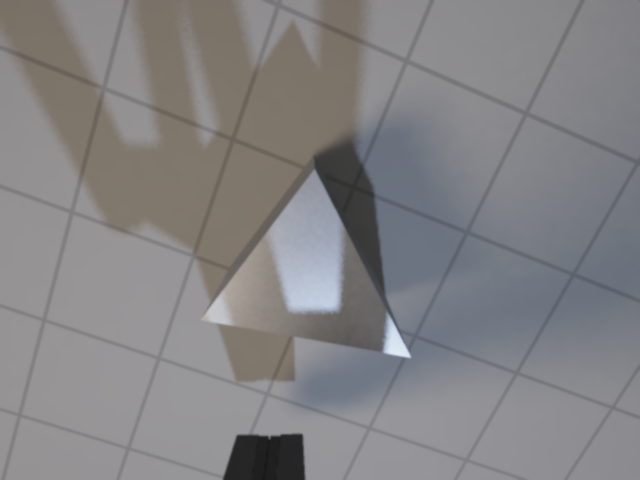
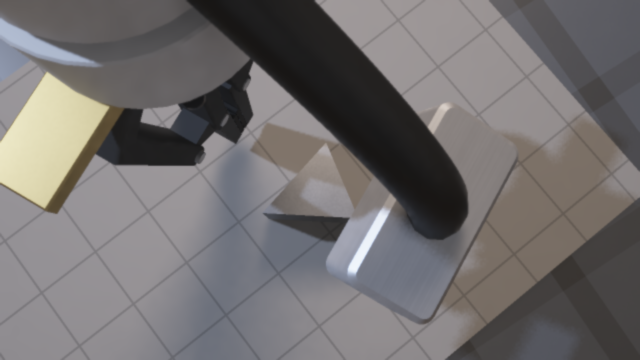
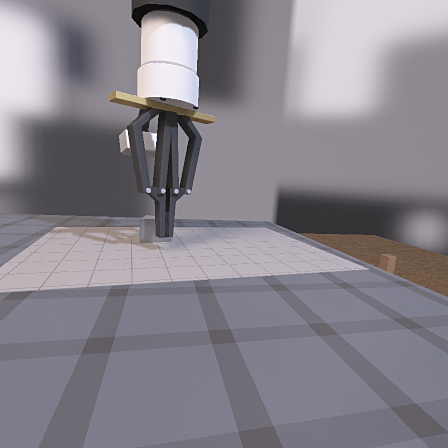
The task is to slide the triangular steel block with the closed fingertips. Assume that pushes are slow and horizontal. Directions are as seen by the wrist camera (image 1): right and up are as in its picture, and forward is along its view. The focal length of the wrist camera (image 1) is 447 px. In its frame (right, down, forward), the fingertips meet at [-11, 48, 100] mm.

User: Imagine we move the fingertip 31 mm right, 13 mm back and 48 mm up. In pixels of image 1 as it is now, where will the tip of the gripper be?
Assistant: [423, 235]

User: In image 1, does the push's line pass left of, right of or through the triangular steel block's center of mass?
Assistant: Right of it

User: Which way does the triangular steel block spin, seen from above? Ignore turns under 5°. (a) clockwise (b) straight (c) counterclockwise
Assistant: c
